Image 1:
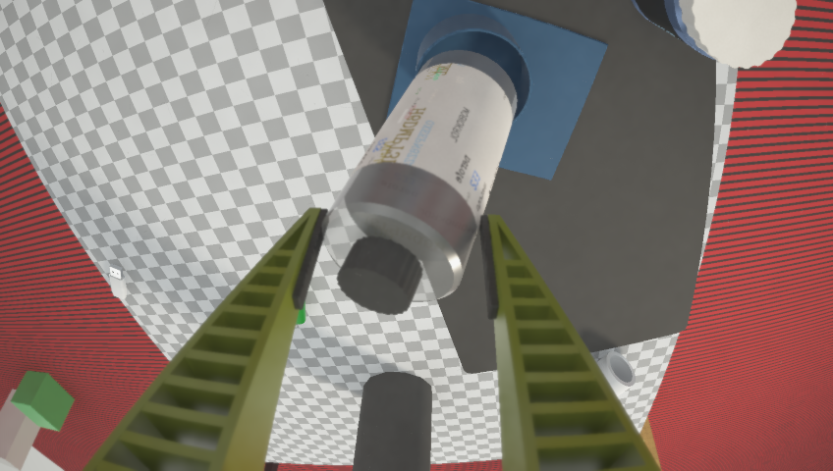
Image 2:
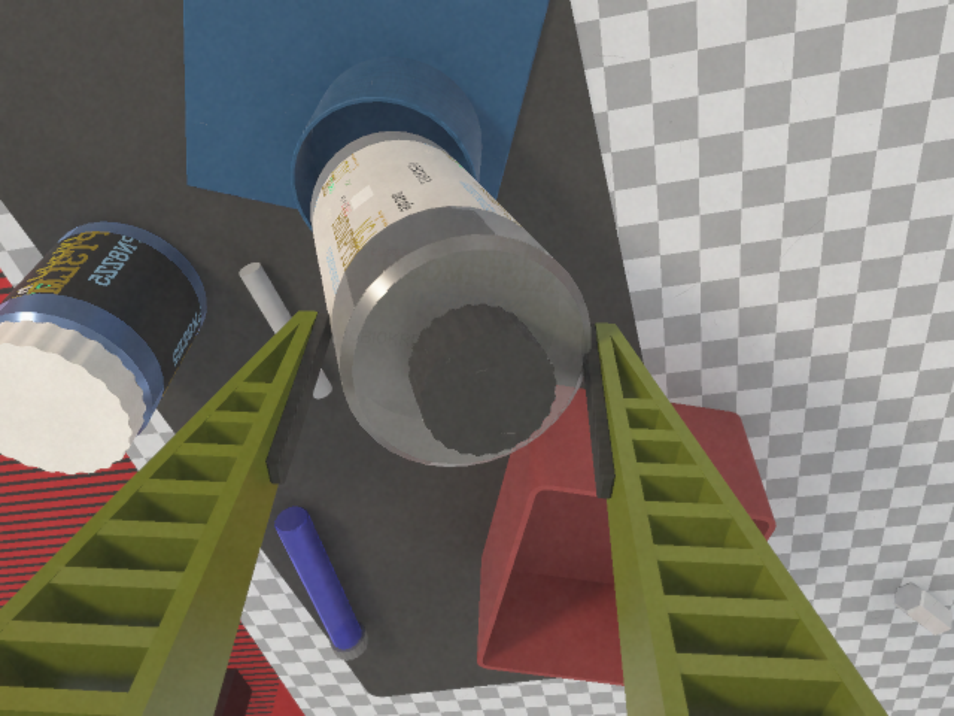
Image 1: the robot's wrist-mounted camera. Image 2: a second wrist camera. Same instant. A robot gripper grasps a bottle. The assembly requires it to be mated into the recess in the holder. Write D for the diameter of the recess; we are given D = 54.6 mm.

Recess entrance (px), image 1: (473, 85)
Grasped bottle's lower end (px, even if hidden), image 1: (466, 94)
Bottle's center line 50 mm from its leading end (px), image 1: (433, 162)
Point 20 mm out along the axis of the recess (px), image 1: (476, 101)
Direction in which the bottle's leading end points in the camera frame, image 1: [0.32, -0.73, 0.60]
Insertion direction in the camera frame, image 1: [0.04, -0.63, 0.78]
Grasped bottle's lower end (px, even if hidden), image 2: (392, 212)
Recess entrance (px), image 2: (384, 190)
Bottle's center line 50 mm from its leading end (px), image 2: (423, 271)
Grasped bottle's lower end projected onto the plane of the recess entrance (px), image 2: (397, 192)
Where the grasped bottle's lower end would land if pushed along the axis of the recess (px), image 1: (465, 84)
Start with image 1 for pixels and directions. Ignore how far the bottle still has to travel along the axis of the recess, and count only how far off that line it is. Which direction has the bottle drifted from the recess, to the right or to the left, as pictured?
It has drifted to the left.
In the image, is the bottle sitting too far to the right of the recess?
No
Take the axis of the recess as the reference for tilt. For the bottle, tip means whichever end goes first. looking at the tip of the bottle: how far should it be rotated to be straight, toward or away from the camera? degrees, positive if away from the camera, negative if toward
+8°
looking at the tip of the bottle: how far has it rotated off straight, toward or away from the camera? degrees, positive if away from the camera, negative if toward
-8°
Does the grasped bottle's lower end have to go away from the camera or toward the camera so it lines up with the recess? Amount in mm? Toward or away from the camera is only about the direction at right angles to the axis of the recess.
Away, 1.4 mm
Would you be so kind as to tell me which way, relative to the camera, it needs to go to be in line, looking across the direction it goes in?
Away from the camera
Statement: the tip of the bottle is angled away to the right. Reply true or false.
true
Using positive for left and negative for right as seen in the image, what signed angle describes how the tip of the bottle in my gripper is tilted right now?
-19°
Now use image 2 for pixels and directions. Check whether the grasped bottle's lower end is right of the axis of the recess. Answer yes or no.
Yes
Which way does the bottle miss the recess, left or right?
right
